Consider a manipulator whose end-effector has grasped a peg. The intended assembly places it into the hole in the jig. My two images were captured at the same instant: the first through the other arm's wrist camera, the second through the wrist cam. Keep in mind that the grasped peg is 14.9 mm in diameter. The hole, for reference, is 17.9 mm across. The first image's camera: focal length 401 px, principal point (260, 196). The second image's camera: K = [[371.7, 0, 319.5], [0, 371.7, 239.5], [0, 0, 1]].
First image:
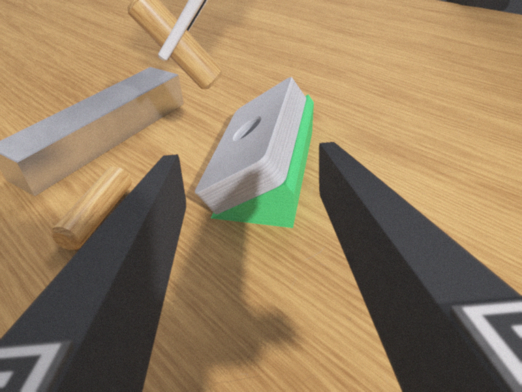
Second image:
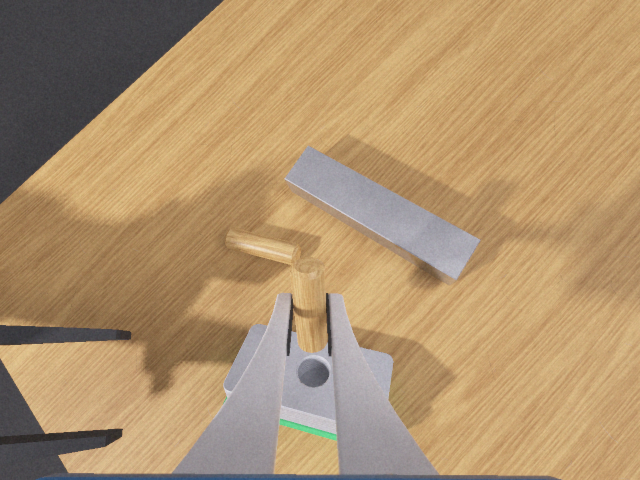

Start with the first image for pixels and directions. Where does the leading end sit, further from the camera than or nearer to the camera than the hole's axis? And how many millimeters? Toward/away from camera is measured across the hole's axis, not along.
nearer, 1 mm
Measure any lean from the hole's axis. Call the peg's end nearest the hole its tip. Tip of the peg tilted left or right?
Right
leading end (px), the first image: (214, 81)
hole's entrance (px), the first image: (246, 128)
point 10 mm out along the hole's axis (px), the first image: (235, 114)
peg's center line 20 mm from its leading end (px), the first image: (185, 51)
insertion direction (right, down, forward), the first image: [0.59, 0.68, 0.43]
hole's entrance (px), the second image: (313, 370)
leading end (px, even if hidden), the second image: (312, 342)
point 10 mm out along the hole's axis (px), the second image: (313, 361)
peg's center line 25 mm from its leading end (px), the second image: (310, 308)
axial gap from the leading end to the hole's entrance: 30 mm
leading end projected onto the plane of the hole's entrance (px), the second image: (313, 374)
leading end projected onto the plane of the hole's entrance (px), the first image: (249, 126)
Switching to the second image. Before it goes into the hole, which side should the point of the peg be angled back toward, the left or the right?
It should be angled back toward the left.
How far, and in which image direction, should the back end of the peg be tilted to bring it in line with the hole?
2° to the right
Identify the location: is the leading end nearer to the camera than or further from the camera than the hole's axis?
nearer
